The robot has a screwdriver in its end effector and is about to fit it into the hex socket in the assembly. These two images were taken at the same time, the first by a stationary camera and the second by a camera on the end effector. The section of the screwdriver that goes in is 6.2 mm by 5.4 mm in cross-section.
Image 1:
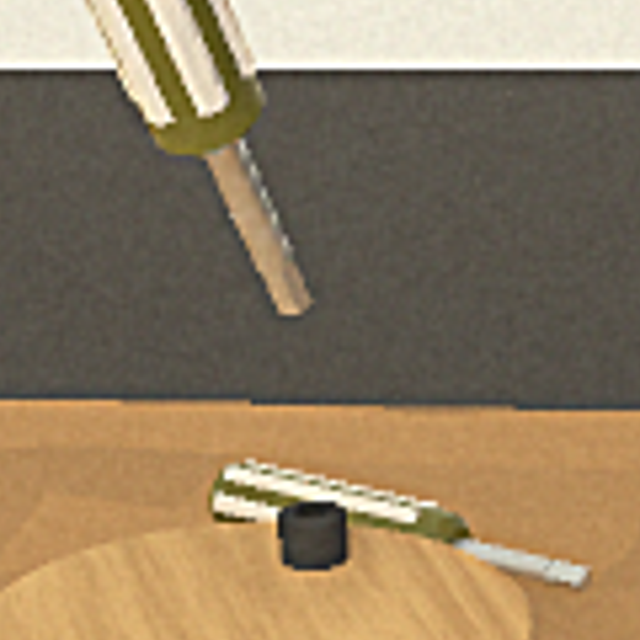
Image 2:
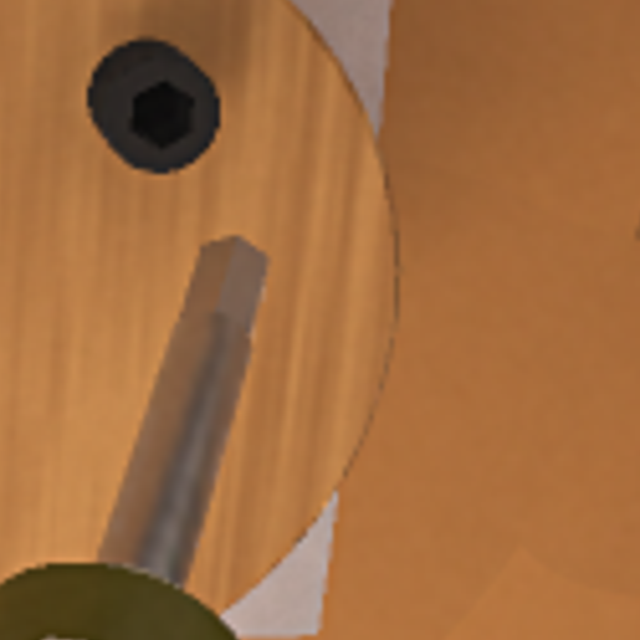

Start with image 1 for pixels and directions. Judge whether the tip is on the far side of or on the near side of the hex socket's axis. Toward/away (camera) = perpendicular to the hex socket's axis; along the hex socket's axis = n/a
near side
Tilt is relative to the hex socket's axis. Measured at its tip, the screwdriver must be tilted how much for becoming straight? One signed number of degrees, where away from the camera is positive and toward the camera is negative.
-26.0°
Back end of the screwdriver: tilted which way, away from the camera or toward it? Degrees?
Toward the camera, 26.0°
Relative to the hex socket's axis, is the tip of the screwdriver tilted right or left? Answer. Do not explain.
right
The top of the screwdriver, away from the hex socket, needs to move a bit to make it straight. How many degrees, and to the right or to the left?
16.5° to the right
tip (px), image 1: [294, 304]
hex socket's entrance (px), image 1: [312, 511]
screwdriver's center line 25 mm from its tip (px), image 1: [244, 193]
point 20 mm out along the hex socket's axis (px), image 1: [307, 399]
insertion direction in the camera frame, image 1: [0.04, 0.91, 0.42]
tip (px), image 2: [234, 263]
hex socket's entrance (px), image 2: [162, 115]
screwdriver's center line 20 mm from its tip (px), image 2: [184, 433]
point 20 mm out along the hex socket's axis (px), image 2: [210, 167]
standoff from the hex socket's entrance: 37.4 mm
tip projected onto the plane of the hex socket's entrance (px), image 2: [140, 147]
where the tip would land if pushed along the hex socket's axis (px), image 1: [305, 519]
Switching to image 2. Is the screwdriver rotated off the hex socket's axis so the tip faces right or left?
right
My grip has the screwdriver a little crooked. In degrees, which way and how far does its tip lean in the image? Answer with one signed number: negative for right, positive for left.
-21.4°
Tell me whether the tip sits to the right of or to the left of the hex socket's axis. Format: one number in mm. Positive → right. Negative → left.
-2.0
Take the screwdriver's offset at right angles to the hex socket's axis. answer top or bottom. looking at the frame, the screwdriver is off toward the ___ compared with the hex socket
bottom
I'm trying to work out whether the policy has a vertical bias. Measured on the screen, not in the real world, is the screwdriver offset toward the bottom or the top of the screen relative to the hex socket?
Bottom
